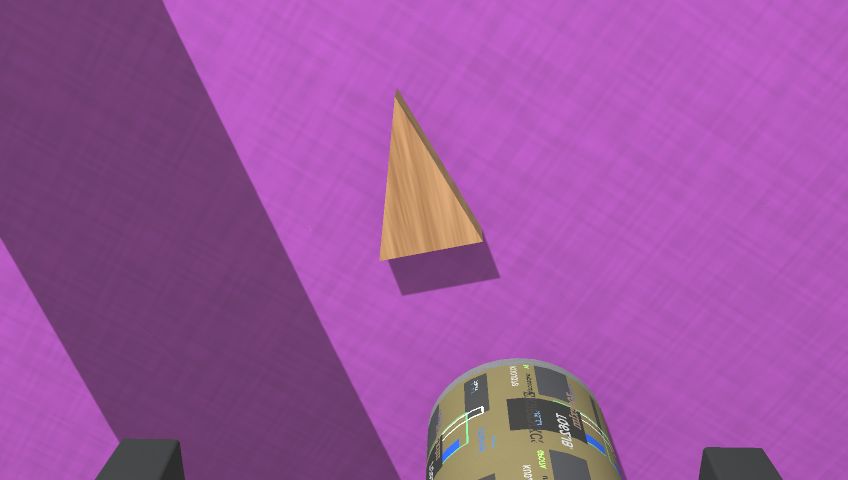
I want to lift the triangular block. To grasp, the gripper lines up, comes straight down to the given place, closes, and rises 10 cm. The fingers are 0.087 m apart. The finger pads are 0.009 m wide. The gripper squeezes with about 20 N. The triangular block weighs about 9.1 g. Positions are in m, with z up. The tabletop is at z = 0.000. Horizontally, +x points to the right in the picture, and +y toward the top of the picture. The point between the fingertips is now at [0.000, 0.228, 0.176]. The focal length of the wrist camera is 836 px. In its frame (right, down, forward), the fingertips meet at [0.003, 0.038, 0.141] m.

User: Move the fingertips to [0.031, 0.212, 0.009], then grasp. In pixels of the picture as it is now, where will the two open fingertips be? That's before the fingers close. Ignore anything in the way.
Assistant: [408, 200] and [652, 202]

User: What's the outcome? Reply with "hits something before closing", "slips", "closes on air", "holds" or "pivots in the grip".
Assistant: hits something before closing
